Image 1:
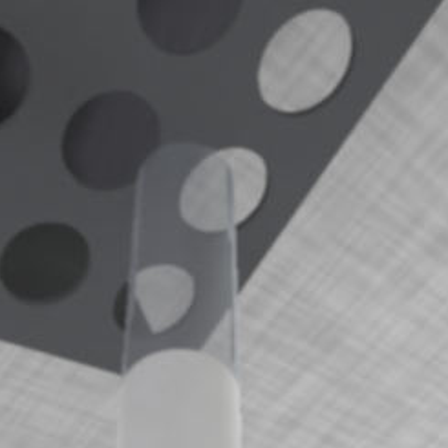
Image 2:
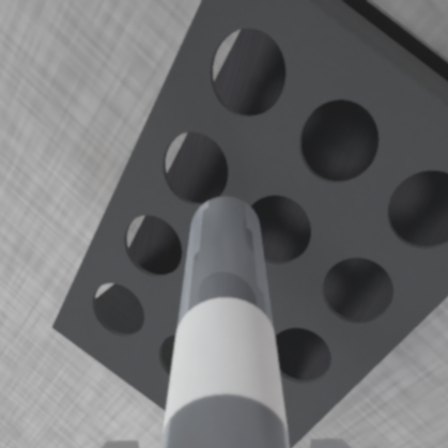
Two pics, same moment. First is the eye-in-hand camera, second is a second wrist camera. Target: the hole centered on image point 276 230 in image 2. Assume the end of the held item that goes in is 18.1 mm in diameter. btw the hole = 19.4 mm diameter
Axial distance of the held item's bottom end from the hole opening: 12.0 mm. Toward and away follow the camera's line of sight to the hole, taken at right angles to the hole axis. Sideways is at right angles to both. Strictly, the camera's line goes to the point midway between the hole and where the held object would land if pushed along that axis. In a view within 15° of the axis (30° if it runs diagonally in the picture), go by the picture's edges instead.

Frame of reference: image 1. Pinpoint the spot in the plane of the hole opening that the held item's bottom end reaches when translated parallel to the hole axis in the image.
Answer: [165, 150]
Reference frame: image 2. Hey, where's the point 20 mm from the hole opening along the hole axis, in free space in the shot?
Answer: [254, 256]
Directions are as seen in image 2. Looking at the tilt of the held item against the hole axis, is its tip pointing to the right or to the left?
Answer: left
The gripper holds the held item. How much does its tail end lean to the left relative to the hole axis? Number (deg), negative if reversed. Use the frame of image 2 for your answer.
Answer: -20
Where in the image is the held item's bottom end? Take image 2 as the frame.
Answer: [225, 229]
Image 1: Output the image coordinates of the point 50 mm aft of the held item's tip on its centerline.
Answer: [180, 364]
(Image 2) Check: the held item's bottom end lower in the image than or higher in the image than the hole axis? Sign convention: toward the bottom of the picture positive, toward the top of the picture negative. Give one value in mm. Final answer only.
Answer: -2.9
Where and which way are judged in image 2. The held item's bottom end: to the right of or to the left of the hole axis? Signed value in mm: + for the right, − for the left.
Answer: -10.7
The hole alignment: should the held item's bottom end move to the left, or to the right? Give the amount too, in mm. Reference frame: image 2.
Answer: right, 10.7 mm
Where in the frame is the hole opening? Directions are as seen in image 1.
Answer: [111, 142]
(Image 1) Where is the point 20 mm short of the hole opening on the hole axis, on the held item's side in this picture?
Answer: [144, 204]
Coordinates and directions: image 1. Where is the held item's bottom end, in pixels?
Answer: [185, 185]
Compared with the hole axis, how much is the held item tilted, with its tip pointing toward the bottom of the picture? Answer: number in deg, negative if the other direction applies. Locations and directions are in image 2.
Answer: -1
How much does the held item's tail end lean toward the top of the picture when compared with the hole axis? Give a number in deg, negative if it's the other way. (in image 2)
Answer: -1
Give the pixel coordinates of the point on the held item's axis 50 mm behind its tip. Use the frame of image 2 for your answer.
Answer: [225, 322]
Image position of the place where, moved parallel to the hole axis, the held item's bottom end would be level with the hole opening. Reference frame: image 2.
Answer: [239, 215]
